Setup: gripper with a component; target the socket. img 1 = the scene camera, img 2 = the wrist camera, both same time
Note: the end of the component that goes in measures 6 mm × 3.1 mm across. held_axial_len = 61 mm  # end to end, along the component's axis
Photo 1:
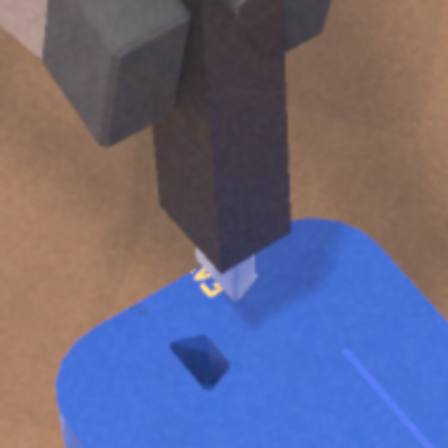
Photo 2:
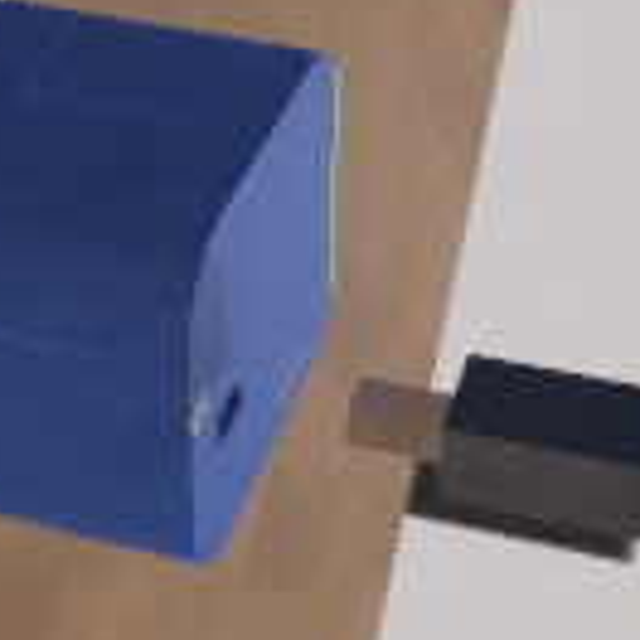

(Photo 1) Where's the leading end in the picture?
(229, 272)
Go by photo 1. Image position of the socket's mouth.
(202, 359)
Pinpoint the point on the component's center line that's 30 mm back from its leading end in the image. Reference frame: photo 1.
(214, 53)
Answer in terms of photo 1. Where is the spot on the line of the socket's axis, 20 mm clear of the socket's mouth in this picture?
(189, 224)
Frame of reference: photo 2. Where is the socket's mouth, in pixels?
(229, 412)
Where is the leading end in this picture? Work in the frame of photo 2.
(354, 405)
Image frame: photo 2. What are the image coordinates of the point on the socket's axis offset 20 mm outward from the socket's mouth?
(472, 464)
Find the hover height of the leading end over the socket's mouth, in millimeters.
10.3 mm
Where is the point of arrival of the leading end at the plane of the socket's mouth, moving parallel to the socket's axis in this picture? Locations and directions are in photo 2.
(228, 379)
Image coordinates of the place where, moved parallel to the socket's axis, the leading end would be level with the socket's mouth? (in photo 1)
(235, 340)
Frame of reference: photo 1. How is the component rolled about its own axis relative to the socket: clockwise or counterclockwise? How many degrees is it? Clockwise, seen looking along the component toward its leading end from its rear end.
Counterclockwise, 1°
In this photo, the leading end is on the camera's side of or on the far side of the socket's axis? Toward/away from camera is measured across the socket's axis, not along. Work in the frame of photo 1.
Far side
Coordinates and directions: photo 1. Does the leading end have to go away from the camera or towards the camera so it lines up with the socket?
Towards
